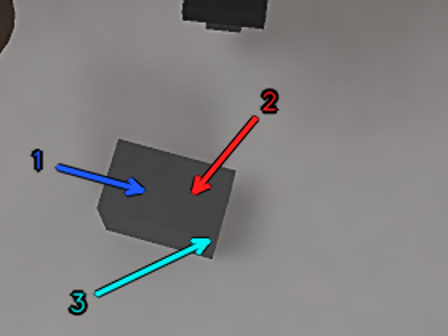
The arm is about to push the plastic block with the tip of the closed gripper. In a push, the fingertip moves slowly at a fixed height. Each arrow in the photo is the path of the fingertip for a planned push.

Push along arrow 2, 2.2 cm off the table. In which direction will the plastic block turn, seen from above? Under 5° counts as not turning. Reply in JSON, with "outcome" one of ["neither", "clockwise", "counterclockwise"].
{"outcome": "clockwise"}
